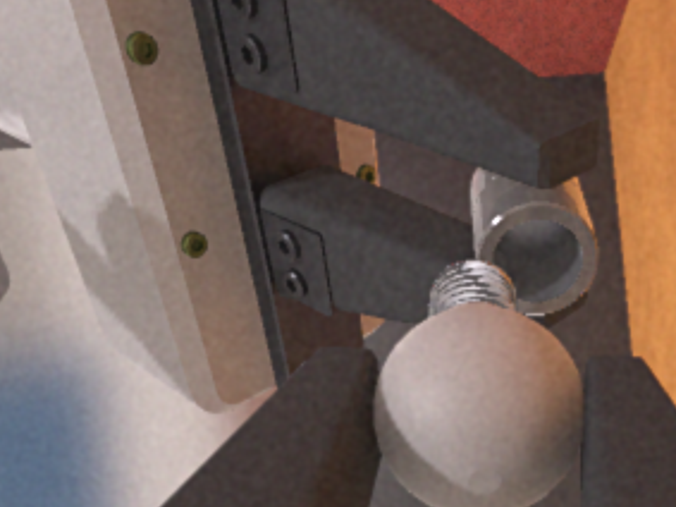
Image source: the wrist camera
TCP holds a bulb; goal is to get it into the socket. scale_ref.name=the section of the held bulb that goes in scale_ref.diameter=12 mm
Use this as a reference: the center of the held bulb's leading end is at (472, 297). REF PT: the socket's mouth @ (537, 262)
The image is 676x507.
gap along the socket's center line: 5.7 mm
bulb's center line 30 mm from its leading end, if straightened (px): (481, 437)
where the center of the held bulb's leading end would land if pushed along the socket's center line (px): (471, 276)
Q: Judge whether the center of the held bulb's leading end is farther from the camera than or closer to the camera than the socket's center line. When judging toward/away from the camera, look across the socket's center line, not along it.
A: farther
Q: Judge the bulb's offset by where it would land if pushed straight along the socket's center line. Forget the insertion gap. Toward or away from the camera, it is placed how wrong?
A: Too far away from the camera
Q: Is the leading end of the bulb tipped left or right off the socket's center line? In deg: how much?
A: 0°
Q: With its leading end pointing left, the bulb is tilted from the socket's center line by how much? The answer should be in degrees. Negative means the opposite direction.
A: 0
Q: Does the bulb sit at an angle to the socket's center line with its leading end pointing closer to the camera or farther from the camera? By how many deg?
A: farther, 1°
